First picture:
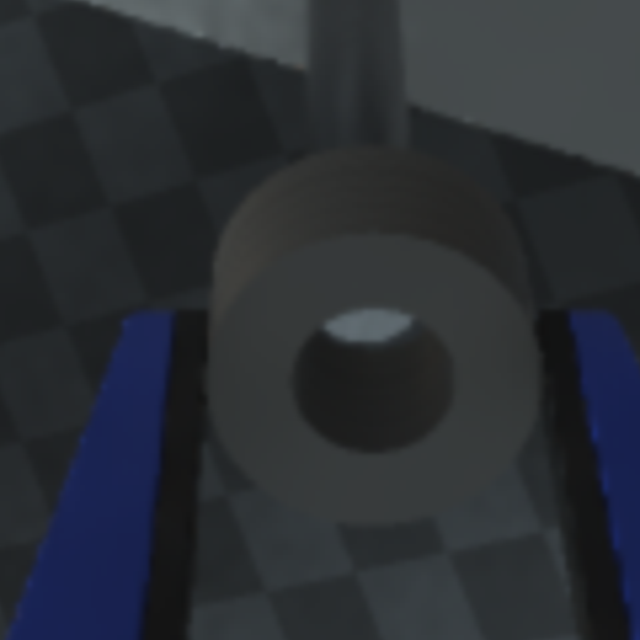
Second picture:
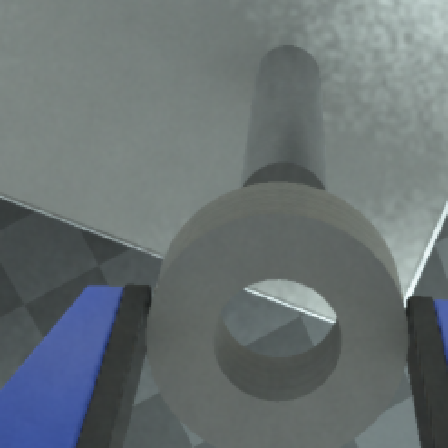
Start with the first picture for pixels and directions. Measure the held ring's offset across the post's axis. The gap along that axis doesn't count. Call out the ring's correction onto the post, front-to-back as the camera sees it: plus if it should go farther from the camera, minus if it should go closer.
+6 mm
